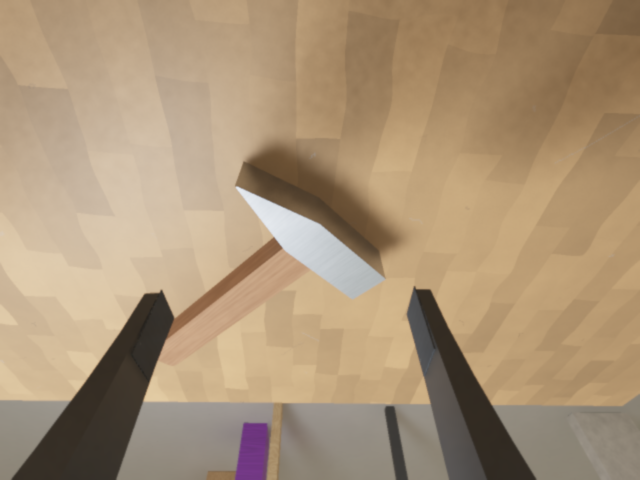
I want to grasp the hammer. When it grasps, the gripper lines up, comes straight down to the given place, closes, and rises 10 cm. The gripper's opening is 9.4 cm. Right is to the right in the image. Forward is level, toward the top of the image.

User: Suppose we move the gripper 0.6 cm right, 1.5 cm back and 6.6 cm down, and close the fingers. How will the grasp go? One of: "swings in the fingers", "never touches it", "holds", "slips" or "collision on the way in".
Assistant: holds

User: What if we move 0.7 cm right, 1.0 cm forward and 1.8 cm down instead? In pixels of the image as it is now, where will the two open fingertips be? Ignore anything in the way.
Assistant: (192, 254) and (420, 251)

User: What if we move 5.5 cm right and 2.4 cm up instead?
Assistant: (310, 356) and (587, 352)

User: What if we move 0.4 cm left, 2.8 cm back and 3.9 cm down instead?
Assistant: (201, 282) and (377, 279)

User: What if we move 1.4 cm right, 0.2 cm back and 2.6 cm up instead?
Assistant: (186, 369) and (467, 364)
